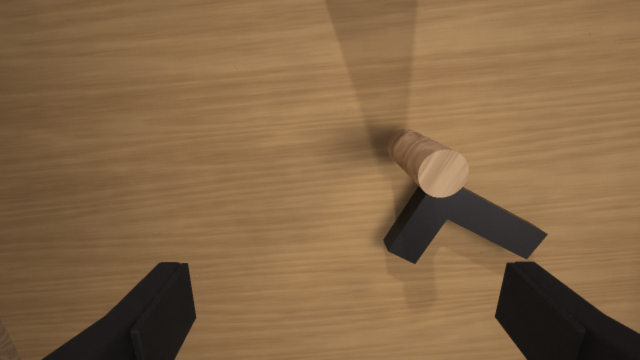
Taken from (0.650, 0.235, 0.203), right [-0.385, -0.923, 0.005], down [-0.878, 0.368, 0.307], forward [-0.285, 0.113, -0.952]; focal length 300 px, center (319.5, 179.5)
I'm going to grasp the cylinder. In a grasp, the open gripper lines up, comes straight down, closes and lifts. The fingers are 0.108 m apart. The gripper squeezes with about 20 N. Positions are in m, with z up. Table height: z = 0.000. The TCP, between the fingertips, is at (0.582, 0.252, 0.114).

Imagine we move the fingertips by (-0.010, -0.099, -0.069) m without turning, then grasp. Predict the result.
A finger hits the cylinder on the way in.

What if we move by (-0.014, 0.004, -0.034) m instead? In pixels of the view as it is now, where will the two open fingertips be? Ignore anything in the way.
(230, 269) and (456, 268)

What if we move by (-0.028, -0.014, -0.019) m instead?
(270, 301) and (519, 300)
